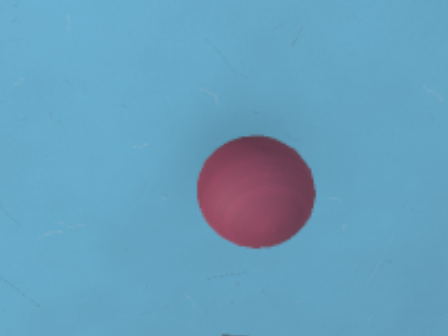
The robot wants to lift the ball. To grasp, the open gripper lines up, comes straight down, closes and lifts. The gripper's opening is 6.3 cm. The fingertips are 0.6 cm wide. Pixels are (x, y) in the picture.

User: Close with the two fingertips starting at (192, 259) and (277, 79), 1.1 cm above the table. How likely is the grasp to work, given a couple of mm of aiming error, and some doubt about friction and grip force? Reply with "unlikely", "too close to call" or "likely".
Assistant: too close to call
